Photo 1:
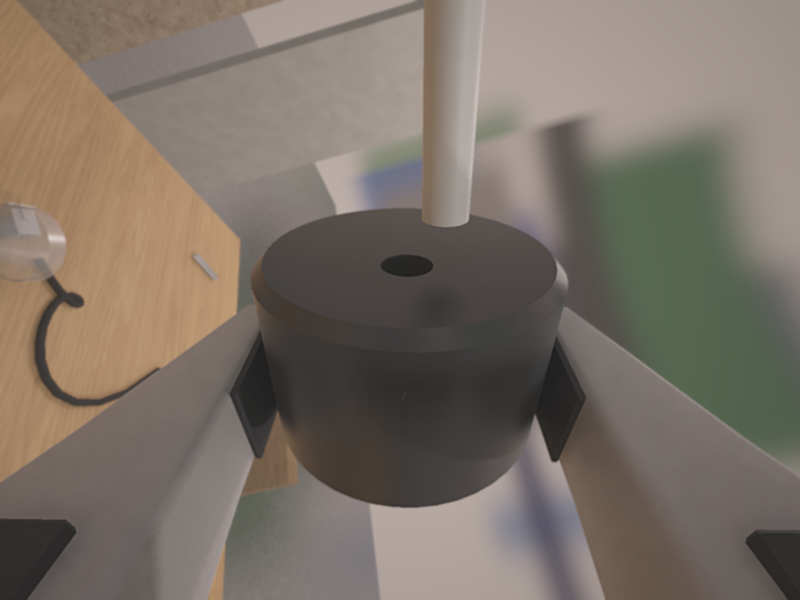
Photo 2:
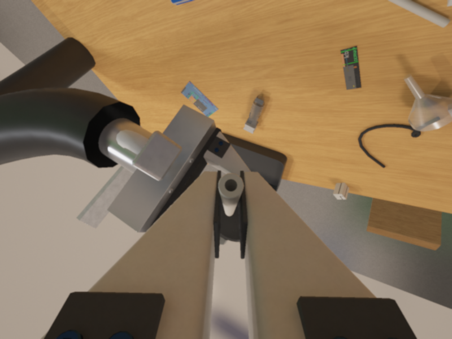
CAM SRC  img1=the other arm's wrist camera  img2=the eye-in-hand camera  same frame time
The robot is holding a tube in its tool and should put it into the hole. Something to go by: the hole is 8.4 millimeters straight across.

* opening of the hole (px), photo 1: (406, 265)
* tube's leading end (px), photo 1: (445, 218)
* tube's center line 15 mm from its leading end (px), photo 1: (449, 107)
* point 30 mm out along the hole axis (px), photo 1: (411, 34)
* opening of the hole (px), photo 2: (231, 205)
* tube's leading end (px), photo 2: (229, 211)
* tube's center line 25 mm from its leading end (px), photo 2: (229, 209)
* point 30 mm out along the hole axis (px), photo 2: (232, 203)
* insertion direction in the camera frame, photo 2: [0.01, 0.22, 0.98]
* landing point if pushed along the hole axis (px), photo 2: (229, 211)
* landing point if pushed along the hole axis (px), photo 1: (442, 262)

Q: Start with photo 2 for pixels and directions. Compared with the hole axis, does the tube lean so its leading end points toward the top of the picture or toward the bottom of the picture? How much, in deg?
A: 2° down

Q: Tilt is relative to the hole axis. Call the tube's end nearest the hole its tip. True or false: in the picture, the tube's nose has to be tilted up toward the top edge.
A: True

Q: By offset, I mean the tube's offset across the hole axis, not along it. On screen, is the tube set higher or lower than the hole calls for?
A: lower

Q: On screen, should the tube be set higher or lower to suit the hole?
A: higher
